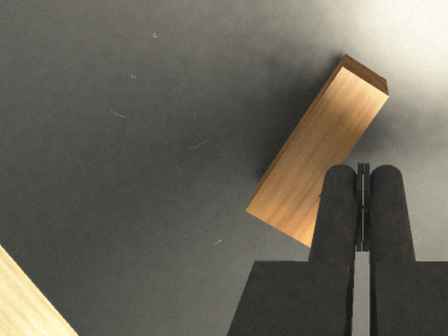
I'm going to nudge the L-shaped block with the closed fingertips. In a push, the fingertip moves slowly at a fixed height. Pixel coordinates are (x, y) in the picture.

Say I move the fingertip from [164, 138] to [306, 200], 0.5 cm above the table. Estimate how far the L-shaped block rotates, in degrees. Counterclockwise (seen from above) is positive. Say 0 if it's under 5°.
45
